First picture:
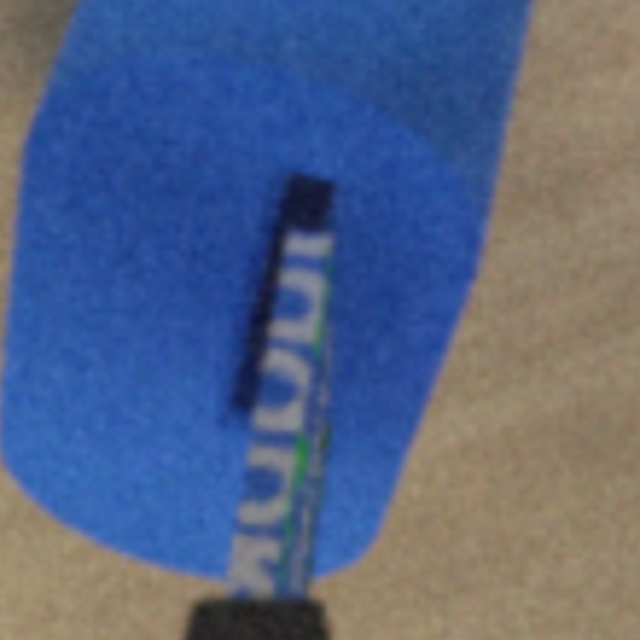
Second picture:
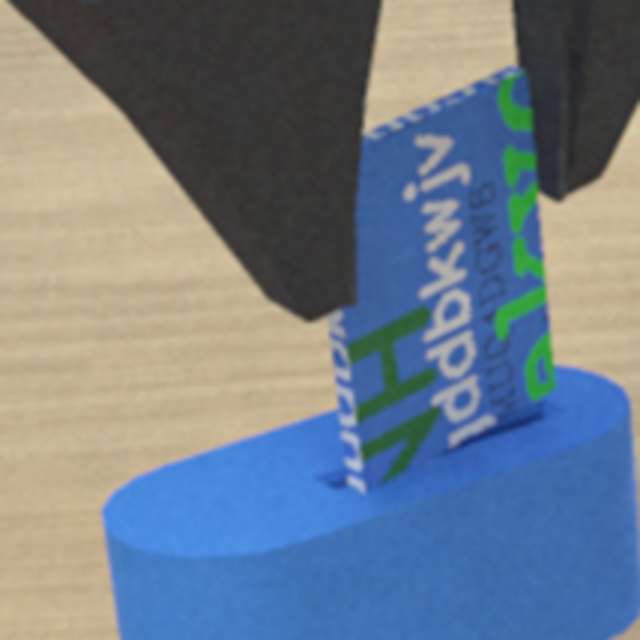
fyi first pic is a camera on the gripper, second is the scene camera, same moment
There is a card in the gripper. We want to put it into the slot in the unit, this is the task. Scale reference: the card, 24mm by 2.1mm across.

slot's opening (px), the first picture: (275, 314)
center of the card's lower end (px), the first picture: (312, 346)
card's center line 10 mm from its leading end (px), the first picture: (282, 526)
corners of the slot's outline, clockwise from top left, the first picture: (285, 177), (335, 191), (268, 431), (224, 419)
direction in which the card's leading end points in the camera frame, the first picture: [0.14, -0.77, 0.62]
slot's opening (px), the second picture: (442, 443)
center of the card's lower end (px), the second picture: (455, 438)
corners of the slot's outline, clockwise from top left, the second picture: (322, 478), (542, 403), (558, 411), (338, 486)
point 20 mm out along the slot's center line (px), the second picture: (423, 236)
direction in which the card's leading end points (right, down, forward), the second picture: [0.08, 0.85, 0.53]
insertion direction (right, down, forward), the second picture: [0.07, 0.90, 0.43]
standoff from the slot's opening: 0.12 cm
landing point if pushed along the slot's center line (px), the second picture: (456, 451)
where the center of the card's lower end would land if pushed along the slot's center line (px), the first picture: (317, 326)

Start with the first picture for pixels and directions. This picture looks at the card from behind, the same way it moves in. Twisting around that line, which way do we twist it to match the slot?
Clockwise.

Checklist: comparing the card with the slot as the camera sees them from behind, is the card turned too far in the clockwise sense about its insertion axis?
No

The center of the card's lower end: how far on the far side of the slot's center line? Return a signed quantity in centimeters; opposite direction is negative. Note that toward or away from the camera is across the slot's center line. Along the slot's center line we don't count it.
0.01

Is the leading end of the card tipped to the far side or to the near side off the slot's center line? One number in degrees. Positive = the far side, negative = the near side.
-4

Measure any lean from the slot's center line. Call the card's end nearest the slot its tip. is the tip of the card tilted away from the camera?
no

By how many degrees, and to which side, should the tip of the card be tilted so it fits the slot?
5° to the right

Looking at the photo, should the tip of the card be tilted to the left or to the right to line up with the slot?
To the right.
